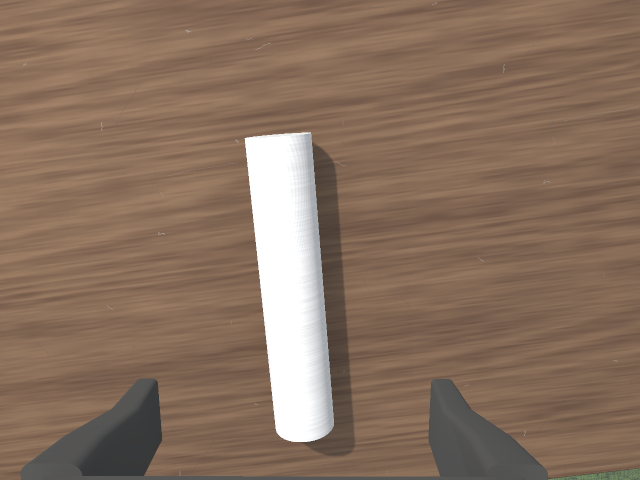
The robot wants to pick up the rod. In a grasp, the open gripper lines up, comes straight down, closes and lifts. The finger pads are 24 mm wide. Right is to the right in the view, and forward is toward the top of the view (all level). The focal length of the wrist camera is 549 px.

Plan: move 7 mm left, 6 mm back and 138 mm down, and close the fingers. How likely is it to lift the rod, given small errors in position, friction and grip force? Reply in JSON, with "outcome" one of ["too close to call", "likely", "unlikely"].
{"outcome": "too close to call"}
